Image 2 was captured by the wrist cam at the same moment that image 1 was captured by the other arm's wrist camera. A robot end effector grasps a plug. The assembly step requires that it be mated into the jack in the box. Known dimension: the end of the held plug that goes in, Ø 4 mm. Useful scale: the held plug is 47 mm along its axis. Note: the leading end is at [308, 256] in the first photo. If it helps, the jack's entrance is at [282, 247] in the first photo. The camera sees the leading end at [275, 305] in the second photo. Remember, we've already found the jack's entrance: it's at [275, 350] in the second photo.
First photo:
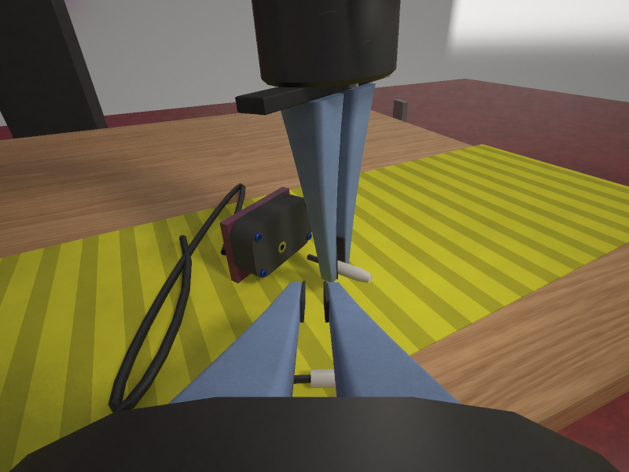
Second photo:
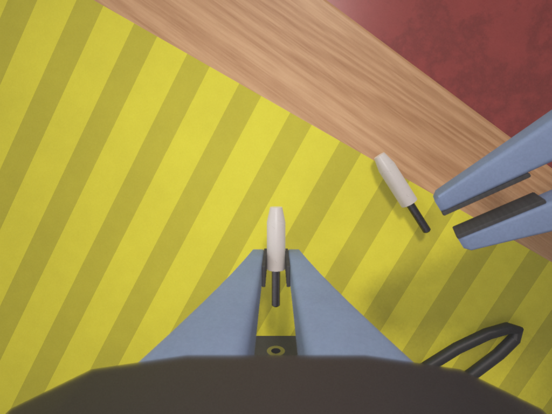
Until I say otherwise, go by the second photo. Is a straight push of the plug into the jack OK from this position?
Yes. It's lined up and straight, so slide it straight in.
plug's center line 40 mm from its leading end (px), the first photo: [360, 275]
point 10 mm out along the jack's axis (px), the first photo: [293, 251]
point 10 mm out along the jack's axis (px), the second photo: [275, 331]
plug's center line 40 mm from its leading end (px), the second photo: [276, 221]
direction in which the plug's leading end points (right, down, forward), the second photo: [0.00, 0.99, 0.11]
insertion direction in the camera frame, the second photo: [0.00, 0.99, 0.11]
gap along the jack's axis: 22 mm
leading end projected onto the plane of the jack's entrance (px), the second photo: [275, 350]
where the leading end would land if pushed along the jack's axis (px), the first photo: [282, 247]
